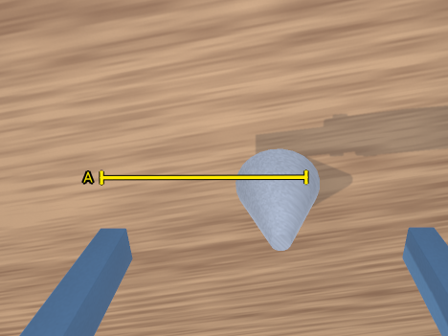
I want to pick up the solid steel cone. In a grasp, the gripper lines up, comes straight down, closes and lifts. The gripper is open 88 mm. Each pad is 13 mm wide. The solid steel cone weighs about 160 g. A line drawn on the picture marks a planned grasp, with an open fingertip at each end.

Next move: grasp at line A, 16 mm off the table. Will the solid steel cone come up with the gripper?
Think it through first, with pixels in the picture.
Open fingertips: (101, 177) and (306, 177)
Way in: clear.
The fingers overlap it by 6 mm from their tips.
They only catch its edge, so the first finger pushes it aside.
Answer: No.
